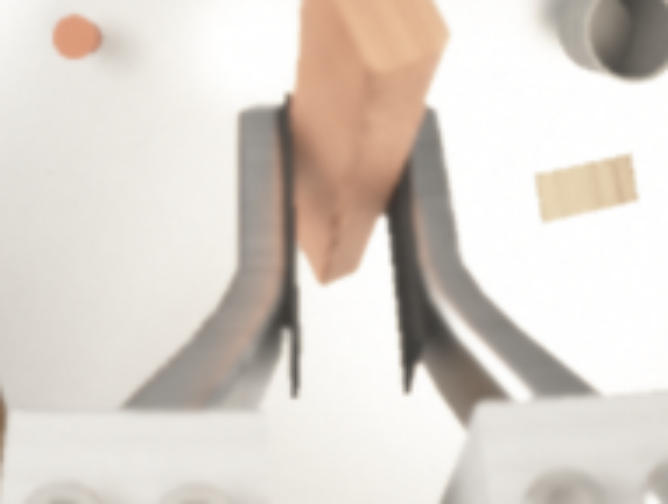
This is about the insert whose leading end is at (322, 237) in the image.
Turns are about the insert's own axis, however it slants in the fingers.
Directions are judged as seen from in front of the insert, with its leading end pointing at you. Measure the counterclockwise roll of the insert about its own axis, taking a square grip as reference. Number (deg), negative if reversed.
-22

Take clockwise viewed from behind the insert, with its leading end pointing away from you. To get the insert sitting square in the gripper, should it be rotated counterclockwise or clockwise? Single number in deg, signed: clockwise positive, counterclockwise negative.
22

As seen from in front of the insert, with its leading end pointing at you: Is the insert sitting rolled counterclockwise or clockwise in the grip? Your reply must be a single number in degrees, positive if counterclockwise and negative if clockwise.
-22
